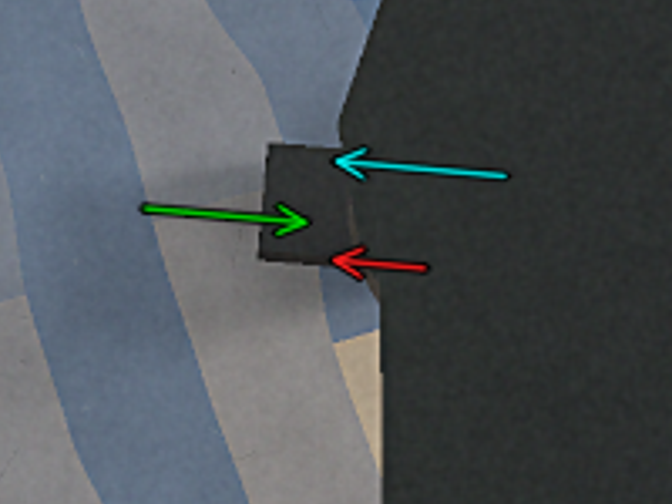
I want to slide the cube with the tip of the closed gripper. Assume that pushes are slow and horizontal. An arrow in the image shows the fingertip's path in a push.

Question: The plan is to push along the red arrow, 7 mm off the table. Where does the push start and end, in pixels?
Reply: From (425, 268) to (334, 260)

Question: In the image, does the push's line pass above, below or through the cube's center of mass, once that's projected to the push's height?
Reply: Below it

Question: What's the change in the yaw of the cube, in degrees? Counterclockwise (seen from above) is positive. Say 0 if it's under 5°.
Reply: -23
